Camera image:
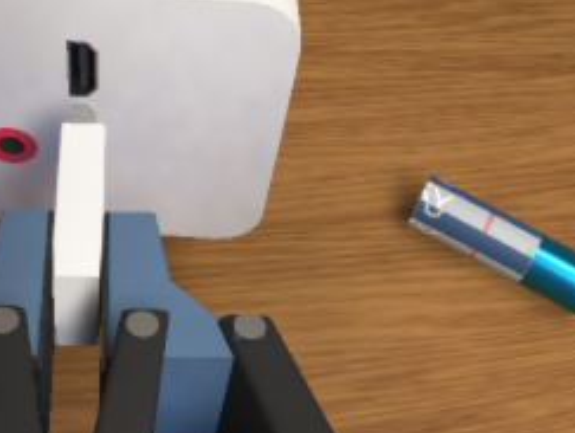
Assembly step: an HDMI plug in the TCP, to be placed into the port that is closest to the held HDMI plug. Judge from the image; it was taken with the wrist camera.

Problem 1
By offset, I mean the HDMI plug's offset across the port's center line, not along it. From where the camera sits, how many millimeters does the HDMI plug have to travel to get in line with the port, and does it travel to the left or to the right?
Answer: 2 mm, to the left
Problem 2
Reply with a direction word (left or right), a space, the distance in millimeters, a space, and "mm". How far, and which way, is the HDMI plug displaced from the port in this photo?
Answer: right 2 mm
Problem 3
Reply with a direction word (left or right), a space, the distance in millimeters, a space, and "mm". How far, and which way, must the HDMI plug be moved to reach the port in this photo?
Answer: left 2 mm
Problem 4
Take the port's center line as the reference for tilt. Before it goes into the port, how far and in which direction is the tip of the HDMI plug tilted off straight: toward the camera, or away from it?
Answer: 8° away from the camera
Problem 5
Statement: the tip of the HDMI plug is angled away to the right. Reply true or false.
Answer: false
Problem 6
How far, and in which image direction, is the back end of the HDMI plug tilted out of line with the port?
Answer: 3° to the right
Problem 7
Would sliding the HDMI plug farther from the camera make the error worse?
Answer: Yes
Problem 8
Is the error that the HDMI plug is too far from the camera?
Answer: Yes
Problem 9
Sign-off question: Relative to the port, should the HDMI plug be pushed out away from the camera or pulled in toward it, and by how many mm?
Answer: In toward the camera, 3 mm
